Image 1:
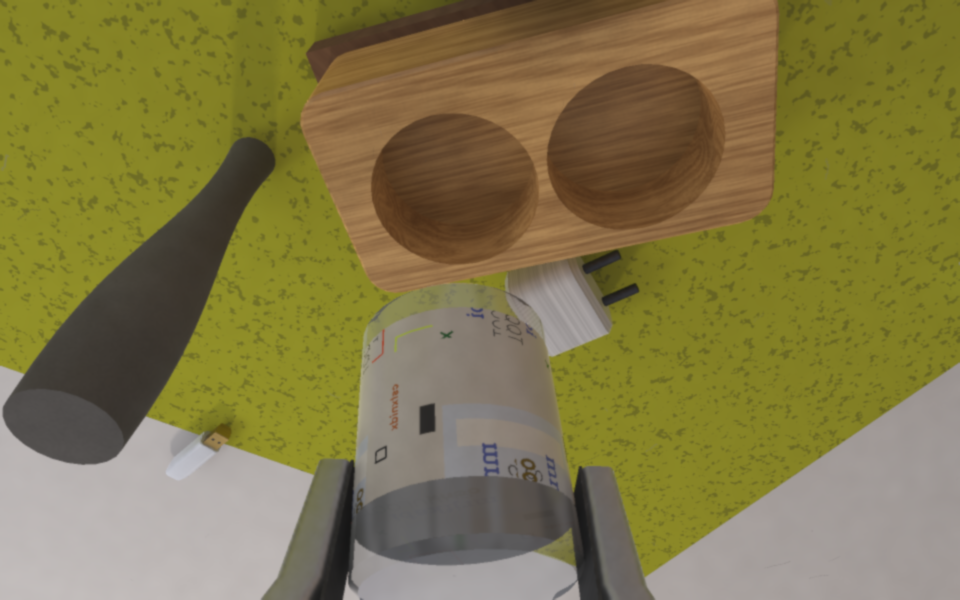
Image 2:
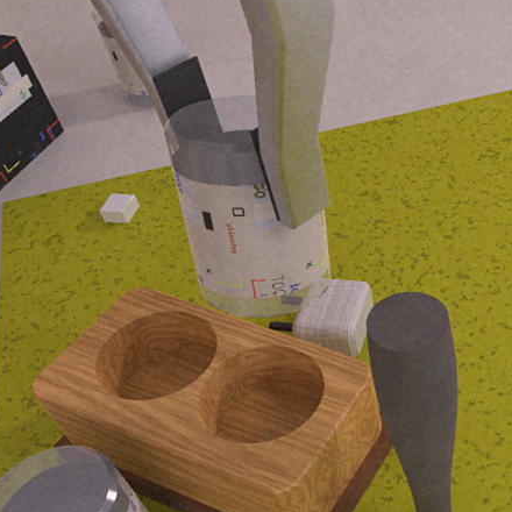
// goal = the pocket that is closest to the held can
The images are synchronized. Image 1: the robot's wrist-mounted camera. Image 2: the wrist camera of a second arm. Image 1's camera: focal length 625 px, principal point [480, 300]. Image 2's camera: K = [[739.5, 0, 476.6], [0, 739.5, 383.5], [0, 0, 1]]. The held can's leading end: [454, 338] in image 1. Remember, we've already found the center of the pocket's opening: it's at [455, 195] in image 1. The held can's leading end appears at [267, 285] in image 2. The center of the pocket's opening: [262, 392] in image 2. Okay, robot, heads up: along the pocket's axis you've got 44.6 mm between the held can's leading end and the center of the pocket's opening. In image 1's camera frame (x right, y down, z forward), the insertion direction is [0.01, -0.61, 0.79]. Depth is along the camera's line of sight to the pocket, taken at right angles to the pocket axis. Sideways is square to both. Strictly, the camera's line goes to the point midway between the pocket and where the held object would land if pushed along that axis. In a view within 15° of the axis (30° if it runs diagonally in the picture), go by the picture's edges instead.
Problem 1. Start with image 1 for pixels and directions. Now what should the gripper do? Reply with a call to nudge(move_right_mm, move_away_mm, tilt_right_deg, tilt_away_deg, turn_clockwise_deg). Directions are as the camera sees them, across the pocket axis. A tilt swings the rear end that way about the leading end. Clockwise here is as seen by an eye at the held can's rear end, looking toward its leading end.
nudge(-2.7, -18.0, -6, -11, 0)
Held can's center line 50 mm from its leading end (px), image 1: [465, 528]
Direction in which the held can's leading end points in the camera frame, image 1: [-0.07, -0.75, 0.66]
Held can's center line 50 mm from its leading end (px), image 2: [245, 154]
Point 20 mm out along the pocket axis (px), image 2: [249, 359]
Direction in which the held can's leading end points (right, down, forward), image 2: [-0.04, 0.77, 0.63]
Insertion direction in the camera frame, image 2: [0.02, 0.63, 0.78]
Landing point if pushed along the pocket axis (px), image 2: [293, 363]
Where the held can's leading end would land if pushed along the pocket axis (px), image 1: [460, 246]
